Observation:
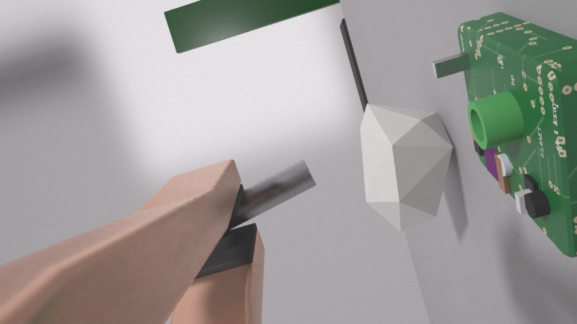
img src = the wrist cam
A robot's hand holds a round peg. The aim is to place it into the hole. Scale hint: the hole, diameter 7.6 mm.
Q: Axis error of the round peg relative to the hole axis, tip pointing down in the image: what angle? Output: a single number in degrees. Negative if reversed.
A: -11

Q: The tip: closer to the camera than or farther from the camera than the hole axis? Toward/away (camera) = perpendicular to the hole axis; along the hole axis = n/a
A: farther

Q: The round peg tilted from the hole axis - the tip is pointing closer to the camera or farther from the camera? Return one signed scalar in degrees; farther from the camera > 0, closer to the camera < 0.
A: 2
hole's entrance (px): (477, 125)
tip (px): (309, 172)
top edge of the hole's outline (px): (472, 109)
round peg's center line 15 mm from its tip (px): (253, 201)
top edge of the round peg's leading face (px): (302, 159)
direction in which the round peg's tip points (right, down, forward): [0.89, -0.46, -0.06]
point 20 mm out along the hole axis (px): (388, 150)
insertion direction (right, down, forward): [0.96, -0.28, -0.09]
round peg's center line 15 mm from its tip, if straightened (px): (249, 189)
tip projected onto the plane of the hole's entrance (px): (472, 125)
